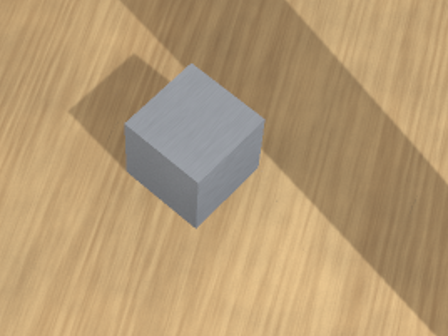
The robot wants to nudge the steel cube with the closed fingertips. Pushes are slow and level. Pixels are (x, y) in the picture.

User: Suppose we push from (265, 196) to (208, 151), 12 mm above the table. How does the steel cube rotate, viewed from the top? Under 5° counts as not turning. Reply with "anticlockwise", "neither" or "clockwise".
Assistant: anticlockwise
